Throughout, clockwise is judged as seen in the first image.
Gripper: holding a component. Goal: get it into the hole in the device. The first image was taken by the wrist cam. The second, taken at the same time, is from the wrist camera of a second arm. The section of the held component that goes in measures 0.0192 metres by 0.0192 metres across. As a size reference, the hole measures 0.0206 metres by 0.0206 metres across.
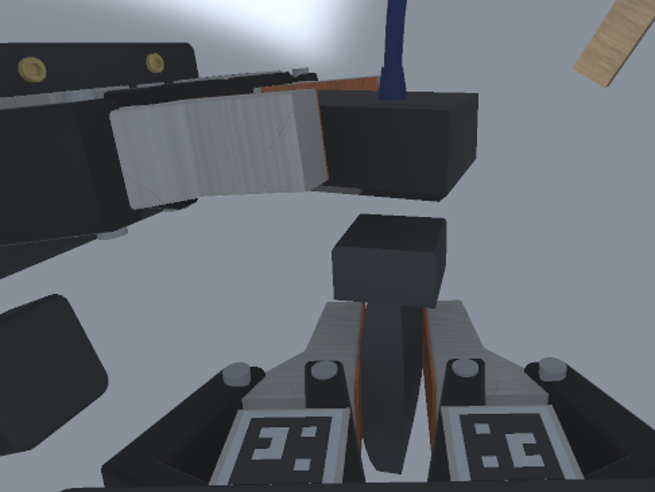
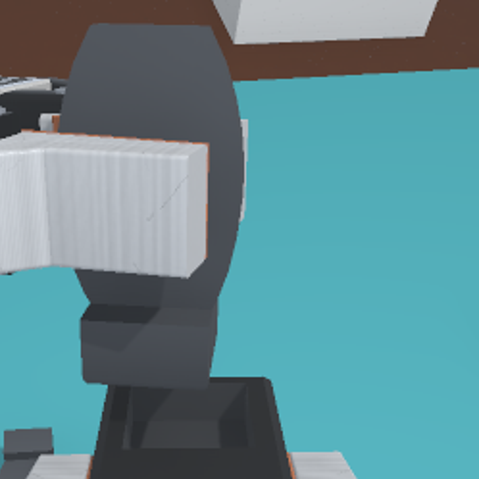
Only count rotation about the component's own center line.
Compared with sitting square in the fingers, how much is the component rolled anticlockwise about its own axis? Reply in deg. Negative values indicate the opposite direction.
-12

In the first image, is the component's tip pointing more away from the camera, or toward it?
Toward

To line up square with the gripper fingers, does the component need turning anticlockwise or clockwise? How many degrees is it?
12 degrees anticlockwise
